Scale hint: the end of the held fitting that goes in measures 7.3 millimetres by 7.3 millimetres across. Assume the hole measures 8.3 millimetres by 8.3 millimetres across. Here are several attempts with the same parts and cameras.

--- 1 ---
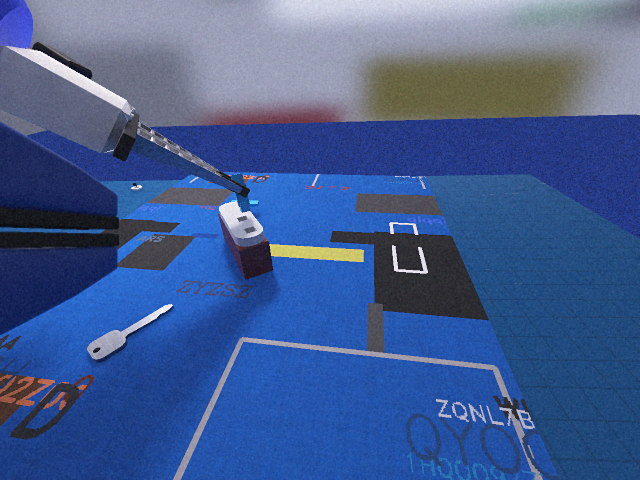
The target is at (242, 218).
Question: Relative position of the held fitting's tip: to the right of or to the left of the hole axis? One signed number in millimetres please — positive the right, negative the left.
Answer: 3.6

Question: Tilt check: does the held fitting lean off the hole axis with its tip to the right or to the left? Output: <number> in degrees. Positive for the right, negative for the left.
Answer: 4

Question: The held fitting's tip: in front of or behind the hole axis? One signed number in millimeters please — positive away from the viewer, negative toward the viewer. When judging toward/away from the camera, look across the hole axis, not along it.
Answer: 0.9

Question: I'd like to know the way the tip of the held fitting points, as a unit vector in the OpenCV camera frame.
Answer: [0.18, 0.94, 0.29]

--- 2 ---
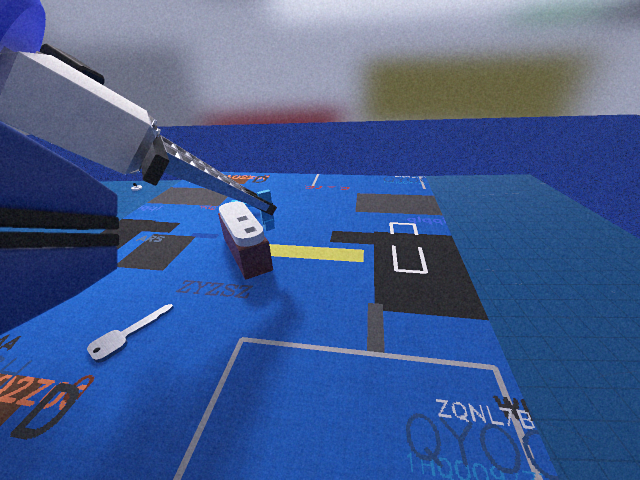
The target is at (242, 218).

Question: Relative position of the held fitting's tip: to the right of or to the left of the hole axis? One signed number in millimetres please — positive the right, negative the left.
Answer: 19.5

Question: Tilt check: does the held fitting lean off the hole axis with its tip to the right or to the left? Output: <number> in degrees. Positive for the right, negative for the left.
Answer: 0

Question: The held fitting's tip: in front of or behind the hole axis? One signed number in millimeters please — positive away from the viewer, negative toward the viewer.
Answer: -23.7

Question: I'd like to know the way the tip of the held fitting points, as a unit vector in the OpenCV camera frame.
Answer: [0.03, 0.84, 0.53]

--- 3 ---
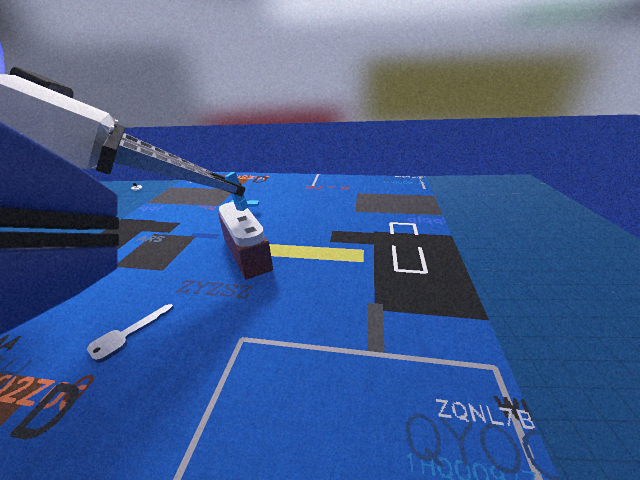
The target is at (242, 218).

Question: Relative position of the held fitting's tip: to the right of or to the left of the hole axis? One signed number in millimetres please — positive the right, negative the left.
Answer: 1.7

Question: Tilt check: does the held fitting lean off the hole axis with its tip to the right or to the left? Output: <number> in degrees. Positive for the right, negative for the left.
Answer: 9

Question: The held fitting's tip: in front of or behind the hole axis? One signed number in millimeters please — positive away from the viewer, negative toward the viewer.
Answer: 2.9

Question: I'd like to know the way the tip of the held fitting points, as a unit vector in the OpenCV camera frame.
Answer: [0.18, 0.81, 0.55]
